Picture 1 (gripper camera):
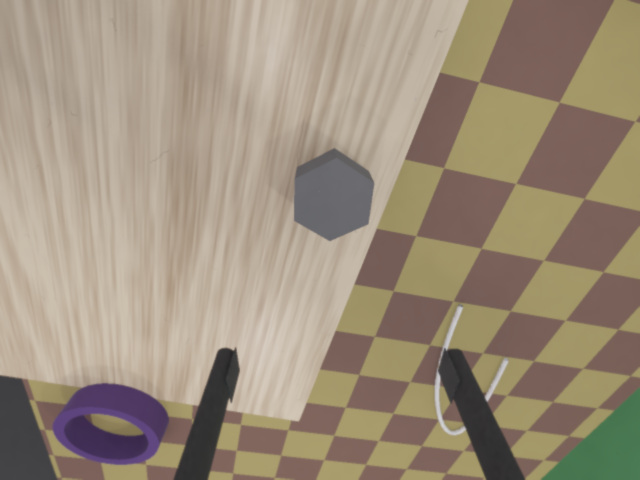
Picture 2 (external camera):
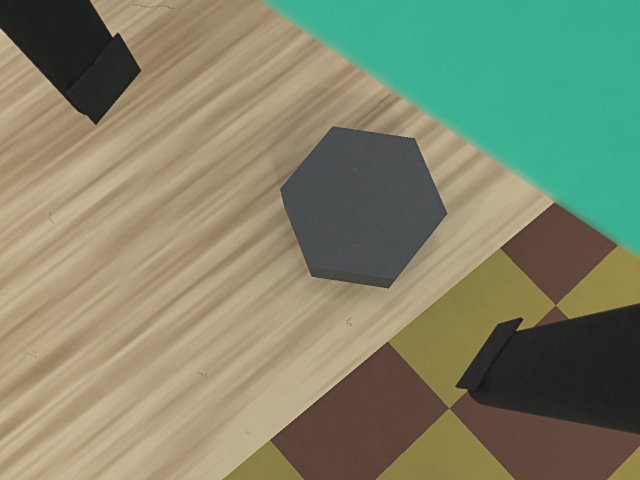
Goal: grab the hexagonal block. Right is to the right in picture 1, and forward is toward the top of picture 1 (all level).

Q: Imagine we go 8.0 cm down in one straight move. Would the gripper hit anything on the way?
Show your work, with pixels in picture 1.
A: Path of the gripper's tip: [339, 359] to [332, 254]
Height above the table: 11.0 cm to 3.0 cm
Nothing is in the way.
Answer: No.
